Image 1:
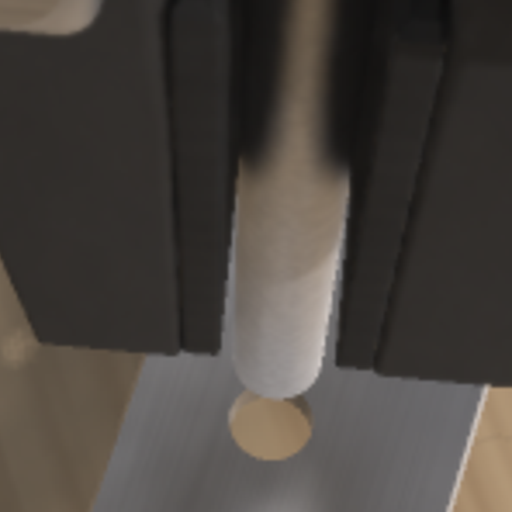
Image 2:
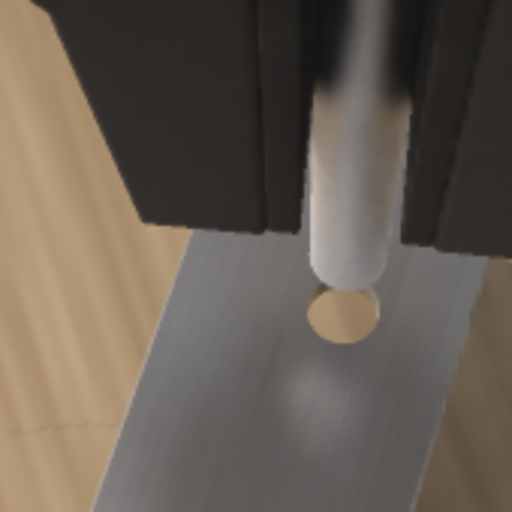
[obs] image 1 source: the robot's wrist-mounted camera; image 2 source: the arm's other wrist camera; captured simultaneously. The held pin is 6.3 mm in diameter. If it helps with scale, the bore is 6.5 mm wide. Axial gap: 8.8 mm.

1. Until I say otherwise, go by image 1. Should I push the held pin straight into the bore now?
Yes. It's lined up and straight, so slide it straight in.
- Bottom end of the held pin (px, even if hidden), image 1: (276, 362)
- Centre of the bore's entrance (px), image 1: (271, 420)
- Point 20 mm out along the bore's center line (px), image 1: (285, 269)
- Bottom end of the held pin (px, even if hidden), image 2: (347, 259)
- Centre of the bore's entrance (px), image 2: (343, 309)
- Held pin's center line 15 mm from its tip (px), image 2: (358, 149)
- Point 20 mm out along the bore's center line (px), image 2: (355, 181)
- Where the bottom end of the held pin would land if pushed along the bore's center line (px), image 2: (343, 308)
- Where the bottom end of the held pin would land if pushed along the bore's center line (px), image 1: (271, 421)
